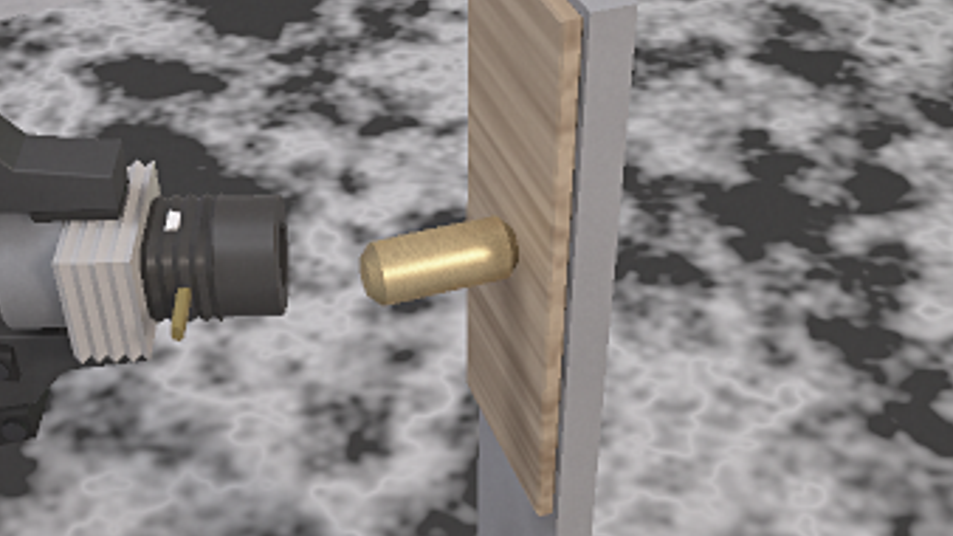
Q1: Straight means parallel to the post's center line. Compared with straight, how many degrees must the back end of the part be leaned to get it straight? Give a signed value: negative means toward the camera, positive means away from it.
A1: -15°
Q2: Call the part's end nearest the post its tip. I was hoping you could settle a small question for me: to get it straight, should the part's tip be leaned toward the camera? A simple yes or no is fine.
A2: No
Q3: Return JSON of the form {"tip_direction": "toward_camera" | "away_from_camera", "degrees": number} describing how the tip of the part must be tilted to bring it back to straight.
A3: {"tip_direction": "away_from_camera", "degrees": 15}
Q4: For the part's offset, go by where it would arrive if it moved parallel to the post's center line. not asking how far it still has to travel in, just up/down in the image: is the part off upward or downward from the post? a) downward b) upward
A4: b
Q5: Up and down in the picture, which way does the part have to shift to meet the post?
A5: Down
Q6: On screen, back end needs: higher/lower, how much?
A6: Lower, 10°
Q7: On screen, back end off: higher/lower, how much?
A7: Higher, 10°
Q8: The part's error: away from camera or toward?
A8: Away from the camera.
